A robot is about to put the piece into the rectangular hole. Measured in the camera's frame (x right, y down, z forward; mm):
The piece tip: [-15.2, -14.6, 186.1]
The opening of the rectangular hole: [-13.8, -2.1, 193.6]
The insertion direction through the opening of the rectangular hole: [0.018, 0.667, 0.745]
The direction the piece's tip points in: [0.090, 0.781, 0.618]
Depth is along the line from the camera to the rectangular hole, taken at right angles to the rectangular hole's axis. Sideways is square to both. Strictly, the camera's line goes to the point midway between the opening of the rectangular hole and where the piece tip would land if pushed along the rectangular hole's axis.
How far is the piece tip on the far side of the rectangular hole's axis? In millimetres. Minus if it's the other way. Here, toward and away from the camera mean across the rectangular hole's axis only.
4.5

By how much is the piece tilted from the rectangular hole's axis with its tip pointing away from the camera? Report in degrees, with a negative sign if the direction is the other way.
-10

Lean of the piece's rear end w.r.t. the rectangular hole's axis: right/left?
Left

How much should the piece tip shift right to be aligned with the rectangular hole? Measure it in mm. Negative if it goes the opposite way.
0.6
